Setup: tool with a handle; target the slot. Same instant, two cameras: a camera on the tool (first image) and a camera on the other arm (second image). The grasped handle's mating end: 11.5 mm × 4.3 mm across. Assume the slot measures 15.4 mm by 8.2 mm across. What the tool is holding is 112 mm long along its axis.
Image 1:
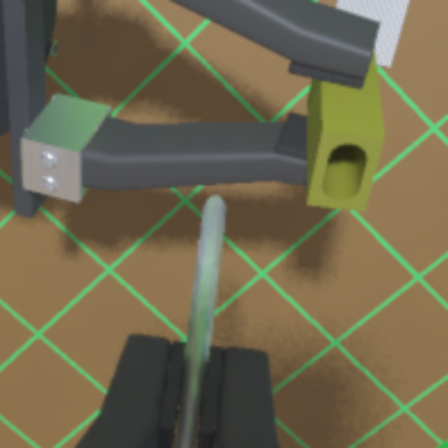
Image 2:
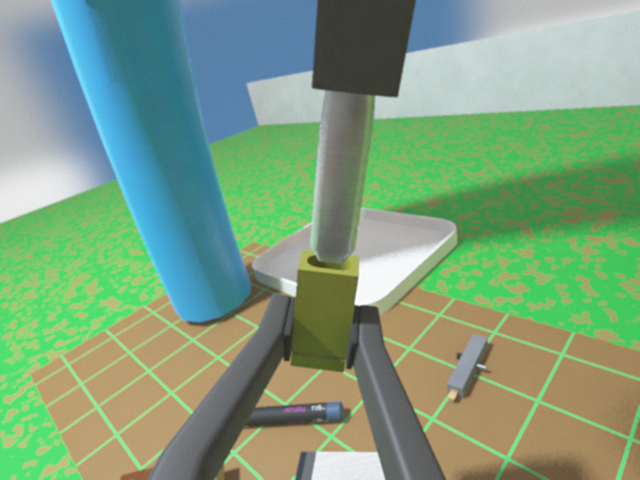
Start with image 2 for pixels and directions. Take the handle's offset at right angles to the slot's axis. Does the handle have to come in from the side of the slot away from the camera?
No
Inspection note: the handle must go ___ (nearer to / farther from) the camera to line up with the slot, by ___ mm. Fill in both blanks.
Farther from, 26.7 mm
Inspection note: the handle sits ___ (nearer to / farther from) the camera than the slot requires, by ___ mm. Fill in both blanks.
Nearer to, 26.7 mm
